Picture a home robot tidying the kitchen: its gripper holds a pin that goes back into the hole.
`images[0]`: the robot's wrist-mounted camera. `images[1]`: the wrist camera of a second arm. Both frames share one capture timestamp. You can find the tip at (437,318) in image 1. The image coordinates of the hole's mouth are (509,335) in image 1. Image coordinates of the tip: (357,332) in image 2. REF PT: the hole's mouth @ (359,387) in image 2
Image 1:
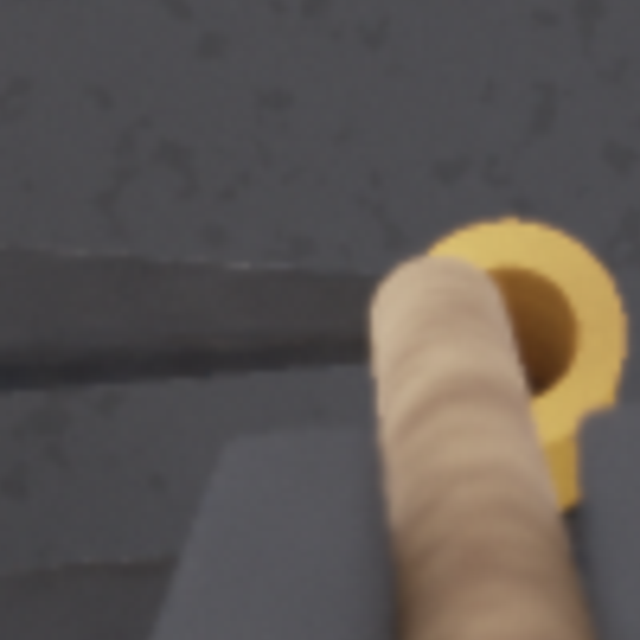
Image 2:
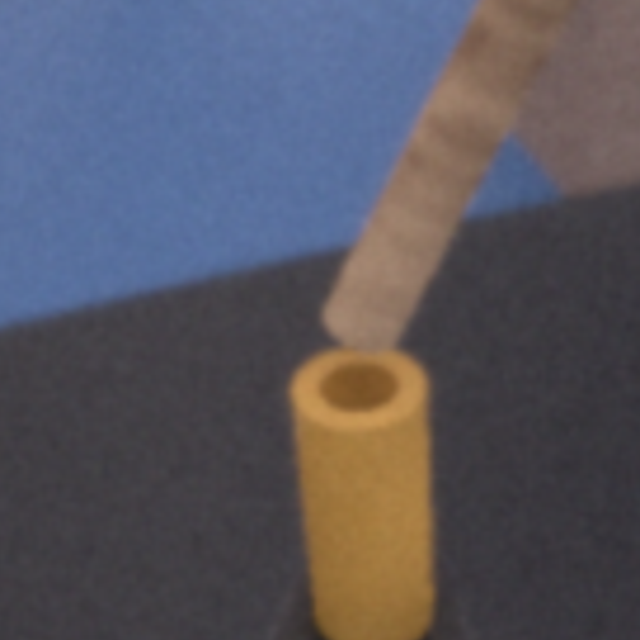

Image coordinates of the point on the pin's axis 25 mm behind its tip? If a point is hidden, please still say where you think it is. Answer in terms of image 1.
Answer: (459,438)
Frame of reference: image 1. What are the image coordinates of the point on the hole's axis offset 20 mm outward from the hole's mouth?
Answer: (510,256)
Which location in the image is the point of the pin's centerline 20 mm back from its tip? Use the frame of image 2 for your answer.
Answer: (444,160)
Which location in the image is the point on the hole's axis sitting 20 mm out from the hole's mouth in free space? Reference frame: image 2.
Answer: (348,214)
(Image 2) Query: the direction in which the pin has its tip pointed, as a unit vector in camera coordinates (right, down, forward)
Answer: [-0.43, 0.72, 0.54]
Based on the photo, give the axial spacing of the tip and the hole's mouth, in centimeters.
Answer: 0.96 cm
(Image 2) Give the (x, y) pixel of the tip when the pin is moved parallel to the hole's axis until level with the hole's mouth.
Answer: (362,412)
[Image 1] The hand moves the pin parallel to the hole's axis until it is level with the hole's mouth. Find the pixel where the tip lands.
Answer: (441,352)
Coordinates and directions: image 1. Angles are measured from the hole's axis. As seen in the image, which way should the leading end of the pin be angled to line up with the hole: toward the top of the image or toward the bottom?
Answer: bottom
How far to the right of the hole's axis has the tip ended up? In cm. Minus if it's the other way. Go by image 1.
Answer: -0.39
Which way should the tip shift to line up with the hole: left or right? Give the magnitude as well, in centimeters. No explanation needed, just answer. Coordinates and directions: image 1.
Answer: Right, 0.39 cm
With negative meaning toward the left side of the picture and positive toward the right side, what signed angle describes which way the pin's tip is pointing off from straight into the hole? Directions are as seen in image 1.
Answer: -3°
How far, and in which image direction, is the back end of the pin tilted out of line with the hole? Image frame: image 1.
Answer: 3° to the right
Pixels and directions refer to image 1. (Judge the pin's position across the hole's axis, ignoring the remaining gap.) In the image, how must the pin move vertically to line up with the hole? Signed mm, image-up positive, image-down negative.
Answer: +1.0 mm
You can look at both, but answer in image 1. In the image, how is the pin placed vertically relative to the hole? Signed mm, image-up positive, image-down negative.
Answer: -1.0 mm
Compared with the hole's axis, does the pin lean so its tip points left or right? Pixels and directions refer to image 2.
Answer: Left
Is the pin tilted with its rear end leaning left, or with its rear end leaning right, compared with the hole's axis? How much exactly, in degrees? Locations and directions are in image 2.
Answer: Right, 25°
